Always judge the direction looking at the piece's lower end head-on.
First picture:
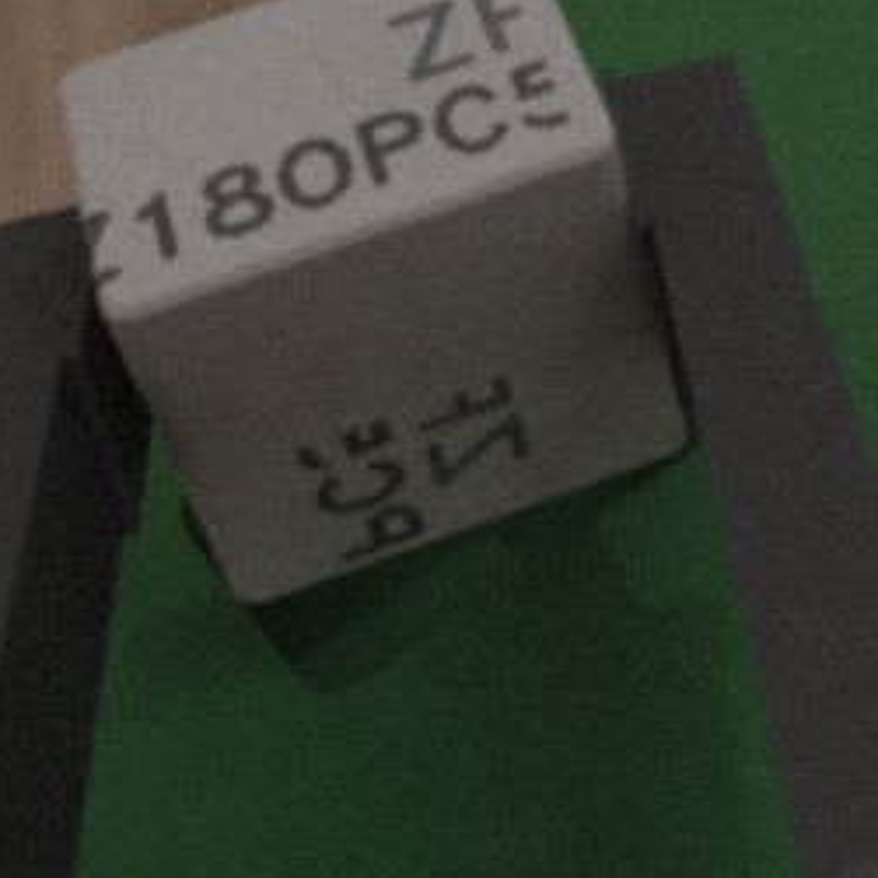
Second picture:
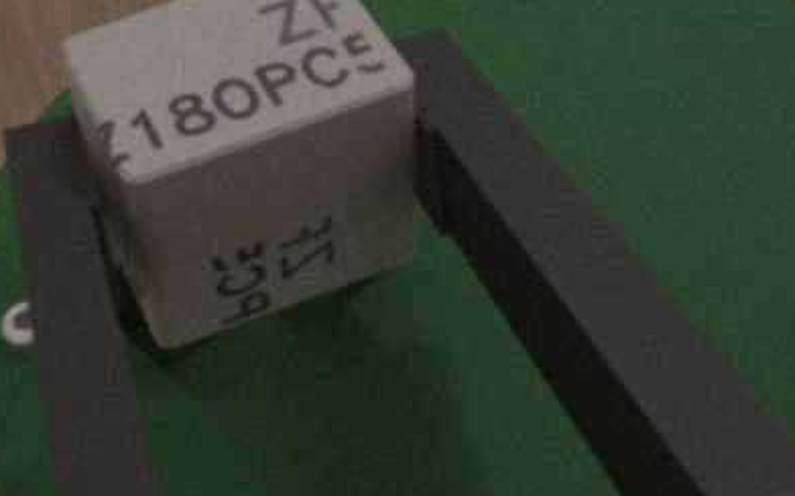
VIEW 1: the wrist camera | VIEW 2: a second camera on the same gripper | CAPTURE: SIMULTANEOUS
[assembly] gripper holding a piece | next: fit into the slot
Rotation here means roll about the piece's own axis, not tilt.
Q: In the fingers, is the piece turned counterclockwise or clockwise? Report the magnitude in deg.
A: Clockwise, 8°
